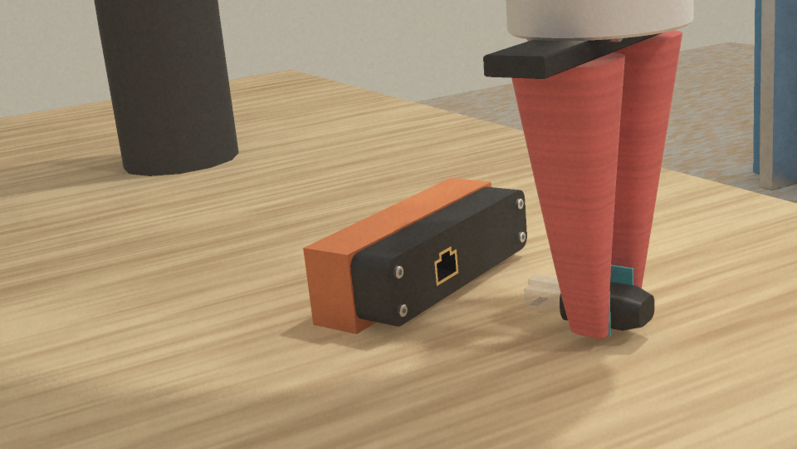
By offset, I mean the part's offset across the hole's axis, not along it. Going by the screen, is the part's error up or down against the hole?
The error is down on the screen.
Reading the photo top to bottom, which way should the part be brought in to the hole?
Toward the top
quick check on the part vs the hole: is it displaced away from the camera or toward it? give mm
away from the camera, 2 mm
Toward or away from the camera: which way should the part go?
Toward the camera
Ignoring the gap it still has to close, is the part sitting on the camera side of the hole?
No
